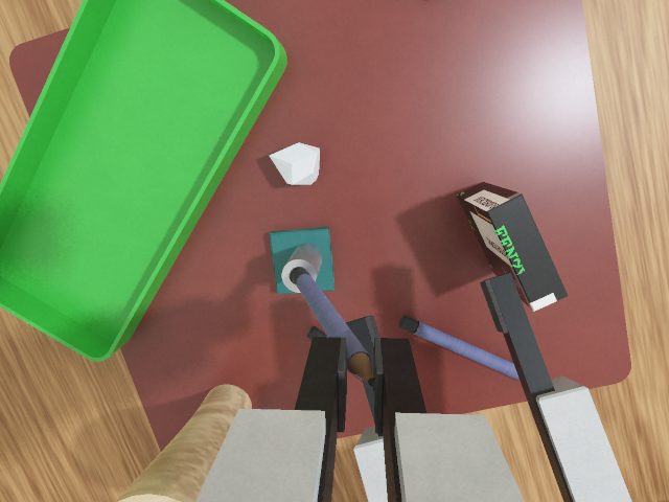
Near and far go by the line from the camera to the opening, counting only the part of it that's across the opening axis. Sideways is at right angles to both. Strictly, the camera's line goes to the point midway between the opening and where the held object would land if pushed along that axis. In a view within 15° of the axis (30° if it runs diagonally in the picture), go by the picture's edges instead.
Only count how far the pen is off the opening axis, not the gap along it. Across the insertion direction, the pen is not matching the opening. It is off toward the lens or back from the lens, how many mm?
Toward the lens, 1 mm.
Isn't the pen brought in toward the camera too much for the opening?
Yes
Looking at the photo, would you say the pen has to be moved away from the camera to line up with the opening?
Yes
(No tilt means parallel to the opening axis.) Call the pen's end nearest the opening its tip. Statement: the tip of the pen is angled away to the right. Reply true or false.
false
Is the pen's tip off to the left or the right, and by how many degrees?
The left, 20°
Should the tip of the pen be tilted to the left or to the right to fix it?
The tip should be tilted to the right.
